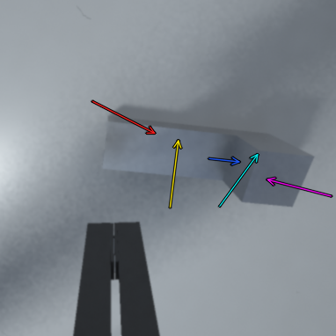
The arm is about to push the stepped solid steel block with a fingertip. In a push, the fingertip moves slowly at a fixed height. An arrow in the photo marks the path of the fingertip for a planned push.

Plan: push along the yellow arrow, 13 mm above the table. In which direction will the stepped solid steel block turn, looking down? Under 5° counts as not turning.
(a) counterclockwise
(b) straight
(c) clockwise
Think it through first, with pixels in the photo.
The push goes from (170, 207) to (178, 140).
In the photo, it goes mostly up.
The center of mass is at (210, 156).
The push's line passes left of the center of mass.
Pushing up, left of the center of mass, turns it clockwise.
Answer: c
